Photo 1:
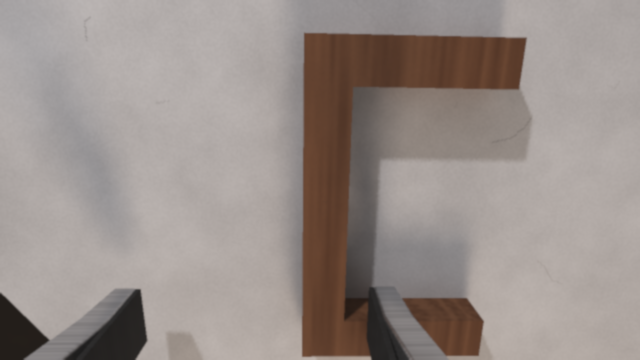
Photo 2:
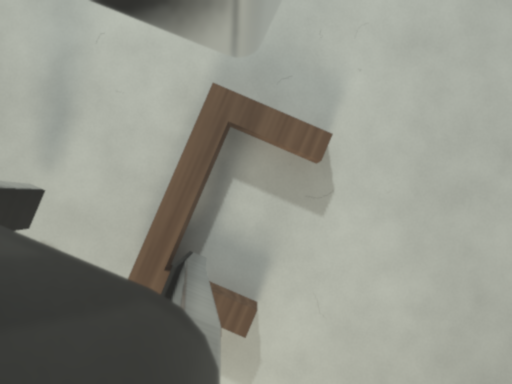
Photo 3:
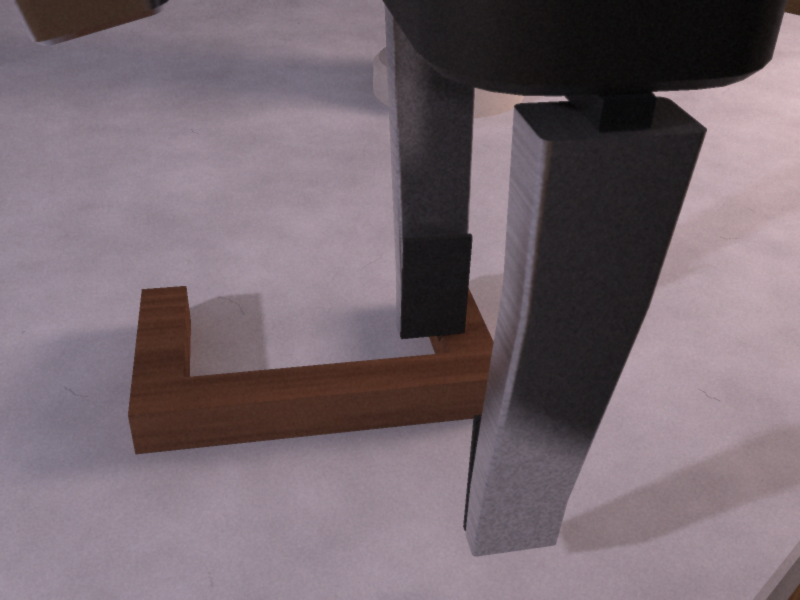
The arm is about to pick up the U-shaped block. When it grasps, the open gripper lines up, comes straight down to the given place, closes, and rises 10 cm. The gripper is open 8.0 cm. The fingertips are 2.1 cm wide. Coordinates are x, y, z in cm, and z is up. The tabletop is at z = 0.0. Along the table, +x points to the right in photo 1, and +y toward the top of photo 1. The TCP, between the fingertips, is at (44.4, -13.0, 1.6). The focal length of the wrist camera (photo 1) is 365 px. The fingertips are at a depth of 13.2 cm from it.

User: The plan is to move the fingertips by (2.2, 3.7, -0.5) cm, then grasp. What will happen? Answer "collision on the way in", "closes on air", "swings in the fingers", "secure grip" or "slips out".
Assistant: secure grip

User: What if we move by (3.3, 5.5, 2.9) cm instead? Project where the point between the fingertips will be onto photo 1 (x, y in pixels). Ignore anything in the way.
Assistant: (366, 187)
